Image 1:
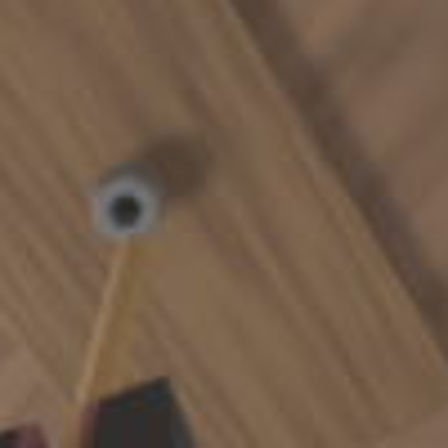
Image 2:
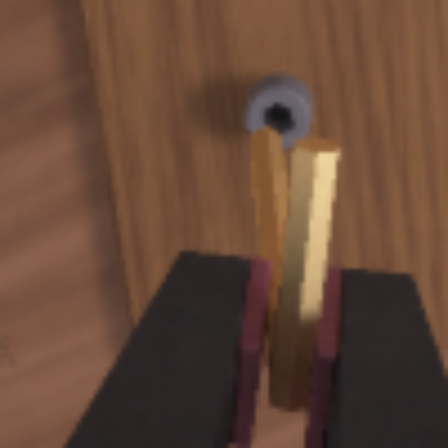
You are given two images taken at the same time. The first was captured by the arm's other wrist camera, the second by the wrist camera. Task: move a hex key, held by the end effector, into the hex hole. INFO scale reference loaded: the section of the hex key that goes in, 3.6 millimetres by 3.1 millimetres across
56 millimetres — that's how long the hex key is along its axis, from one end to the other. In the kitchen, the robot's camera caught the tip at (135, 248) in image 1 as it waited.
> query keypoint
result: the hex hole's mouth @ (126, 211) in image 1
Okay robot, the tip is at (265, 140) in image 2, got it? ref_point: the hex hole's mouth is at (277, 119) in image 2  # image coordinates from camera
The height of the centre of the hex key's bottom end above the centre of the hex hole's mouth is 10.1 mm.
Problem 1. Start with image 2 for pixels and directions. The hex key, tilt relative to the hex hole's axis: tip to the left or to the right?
left
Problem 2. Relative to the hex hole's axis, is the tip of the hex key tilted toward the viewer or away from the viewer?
away
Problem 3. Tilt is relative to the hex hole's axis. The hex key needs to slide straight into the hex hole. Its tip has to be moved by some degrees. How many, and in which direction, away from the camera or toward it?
2 degrees, toward the camera.
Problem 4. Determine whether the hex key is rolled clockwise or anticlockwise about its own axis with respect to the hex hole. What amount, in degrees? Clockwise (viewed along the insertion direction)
Can't tell exactly from this view: probably between 36° clockwise and 2° clockwise. A closer look or another angle would help.
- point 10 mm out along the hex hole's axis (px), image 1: (124, 241)
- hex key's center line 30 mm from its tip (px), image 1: (103, 376)
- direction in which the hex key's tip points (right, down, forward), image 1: [0.11, -0.47, 0.87]
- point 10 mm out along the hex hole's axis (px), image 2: (272, 151)
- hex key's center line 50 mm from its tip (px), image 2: (287, 353)
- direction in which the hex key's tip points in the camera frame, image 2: [-0.07, -0.41, 0.91]
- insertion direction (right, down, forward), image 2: [0.03, -0.43, 0.90]
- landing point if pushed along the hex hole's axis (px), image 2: (271, 109)
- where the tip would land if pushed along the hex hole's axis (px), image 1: (137, 217)
